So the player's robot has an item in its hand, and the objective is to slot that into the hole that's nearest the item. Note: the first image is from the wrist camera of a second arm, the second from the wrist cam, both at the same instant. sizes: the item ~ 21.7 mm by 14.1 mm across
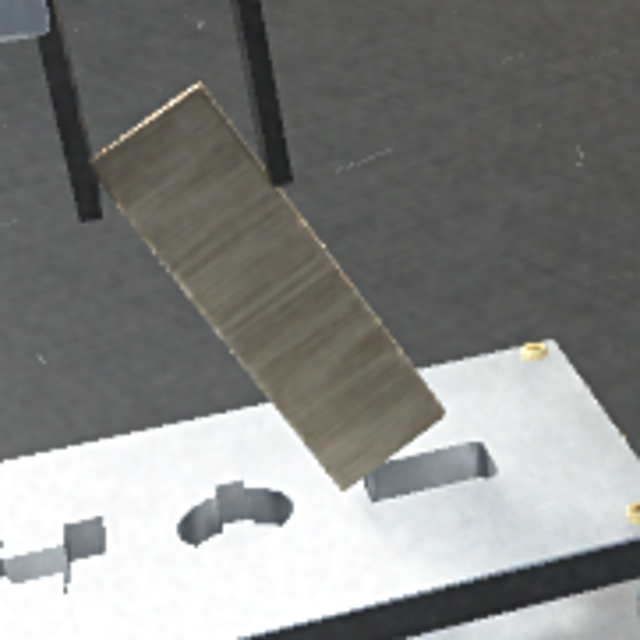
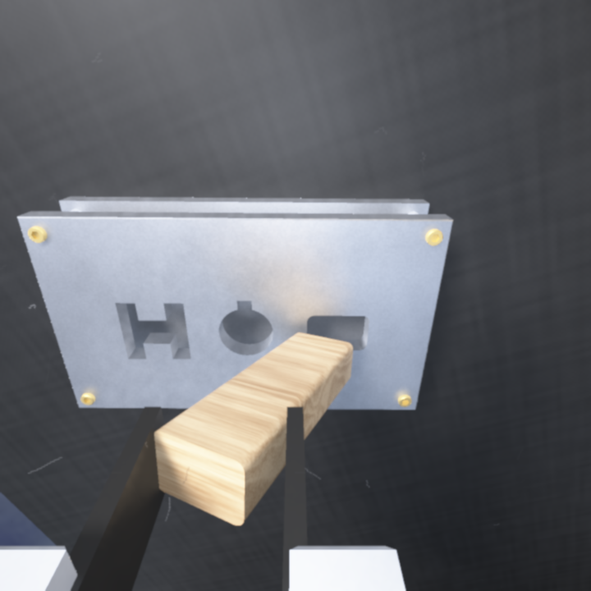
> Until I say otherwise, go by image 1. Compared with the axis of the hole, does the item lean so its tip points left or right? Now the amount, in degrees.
27° right
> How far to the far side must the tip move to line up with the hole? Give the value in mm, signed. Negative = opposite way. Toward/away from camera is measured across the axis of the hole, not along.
+4.5
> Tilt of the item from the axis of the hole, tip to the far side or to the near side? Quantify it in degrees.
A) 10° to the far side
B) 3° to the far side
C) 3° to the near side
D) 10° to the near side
D
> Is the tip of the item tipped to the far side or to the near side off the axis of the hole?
Near side
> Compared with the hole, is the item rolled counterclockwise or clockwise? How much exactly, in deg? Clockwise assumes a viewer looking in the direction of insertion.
0°
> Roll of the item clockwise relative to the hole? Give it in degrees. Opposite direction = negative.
0
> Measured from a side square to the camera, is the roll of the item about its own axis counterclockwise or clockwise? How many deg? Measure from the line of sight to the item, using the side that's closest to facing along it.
4° clockwise
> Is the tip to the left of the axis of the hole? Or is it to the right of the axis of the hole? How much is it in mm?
5.6 mm left
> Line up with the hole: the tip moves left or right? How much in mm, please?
5.6 mm right
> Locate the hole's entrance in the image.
x=428, y=471
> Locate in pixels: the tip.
x=390, y=444
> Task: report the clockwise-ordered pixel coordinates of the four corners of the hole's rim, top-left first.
x=358, y=467, x=481, y=438, x=501, y=475, x=372, y=506
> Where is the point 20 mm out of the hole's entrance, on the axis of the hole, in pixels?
x=411, y=367
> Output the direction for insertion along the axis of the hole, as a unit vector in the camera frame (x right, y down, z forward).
[0.11, 0.93, 0.36]
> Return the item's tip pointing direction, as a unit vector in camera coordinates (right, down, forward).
[0.56, 0.80, 0.23]
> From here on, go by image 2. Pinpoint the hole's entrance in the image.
x=337, y=333
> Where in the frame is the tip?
x=321, y=356
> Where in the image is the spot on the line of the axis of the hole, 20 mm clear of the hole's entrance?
x=343, y=366
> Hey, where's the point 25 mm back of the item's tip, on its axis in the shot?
x=290, y=386
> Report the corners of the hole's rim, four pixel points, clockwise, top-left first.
x=307, y=315, x=370, y=315, x=366, y=350, x=306, y=350
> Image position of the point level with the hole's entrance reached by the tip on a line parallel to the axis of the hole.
x=320, y=342
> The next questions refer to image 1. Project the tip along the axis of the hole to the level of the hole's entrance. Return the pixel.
x=398, y=490
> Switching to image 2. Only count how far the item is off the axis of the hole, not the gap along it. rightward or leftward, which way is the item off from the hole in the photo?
leftward
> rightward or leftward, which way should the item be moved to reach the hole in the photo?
rightward
